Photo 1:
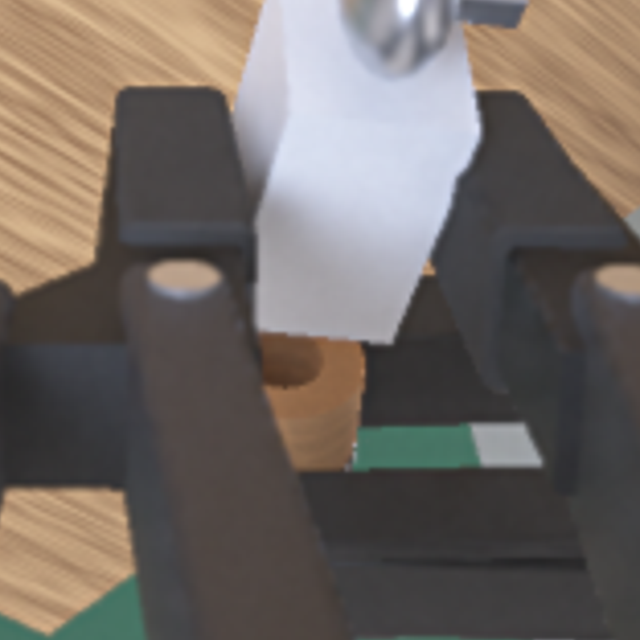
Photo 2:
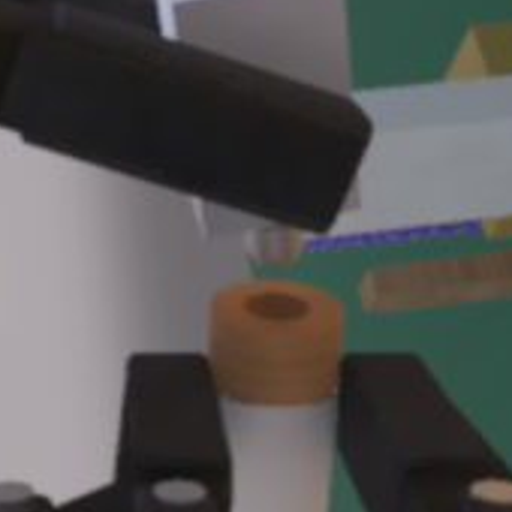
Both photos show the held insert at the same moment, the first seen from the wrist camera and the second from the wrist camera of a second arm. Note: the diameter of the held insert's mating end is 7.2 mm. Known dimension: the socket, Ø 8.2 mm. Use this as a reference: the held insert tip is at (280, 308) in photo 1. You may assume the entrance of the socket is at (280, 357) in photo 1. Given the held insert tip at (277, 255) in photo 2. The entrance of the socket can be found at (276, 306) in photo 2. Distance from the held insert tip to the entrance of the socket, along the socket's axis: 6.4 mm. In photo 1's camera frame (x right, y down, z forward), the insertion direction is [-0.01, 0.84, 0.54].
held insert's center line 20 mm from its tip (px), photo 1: (329, 170)
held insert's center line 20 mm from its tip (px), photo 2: (259, 102)
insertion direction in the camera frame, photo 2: [-0.01, 0.93, 0.36]
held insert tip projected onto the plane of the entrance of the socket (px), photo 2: (274, 304)
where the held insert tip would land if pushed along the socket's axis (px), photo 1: (276, 359)

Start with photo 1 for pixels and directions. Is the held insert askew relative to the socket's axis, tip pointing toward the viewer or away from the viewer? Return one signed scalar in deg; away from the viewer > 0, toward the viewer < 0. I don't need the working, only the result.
+10

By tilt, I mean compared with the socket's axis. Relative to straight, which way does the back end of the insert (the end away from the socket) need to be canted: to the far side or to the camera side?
Far side
